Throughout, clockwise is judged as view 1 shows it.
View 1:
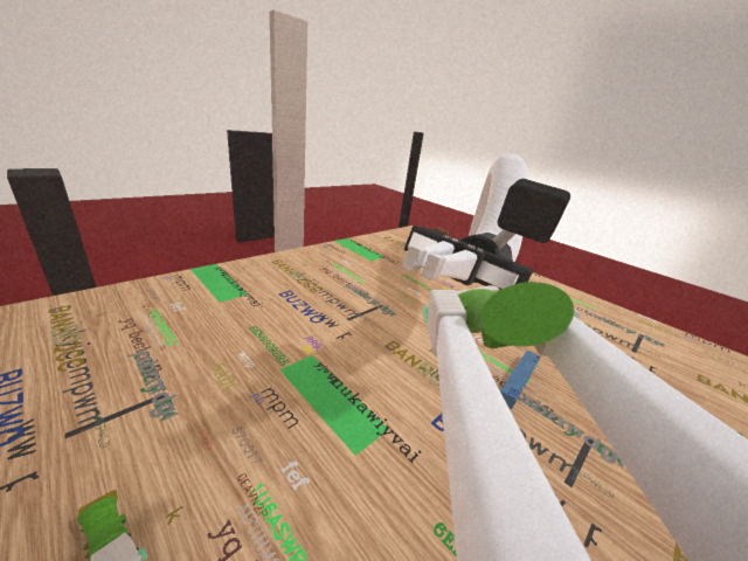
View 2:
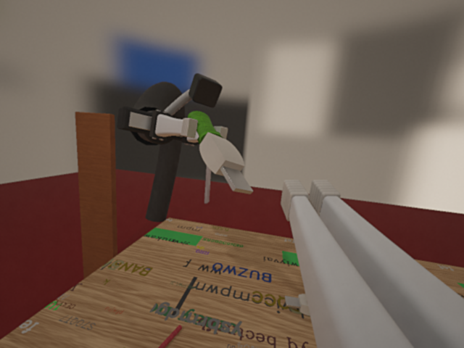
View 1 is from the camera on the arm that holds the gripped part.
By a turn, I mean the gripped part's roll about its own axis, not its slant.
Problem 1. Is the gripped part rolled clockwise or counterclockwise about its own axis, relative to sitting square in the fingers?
counterclockwise

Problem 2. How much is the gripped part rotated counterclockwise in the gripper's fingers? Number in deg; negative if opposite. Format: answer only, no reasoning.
9
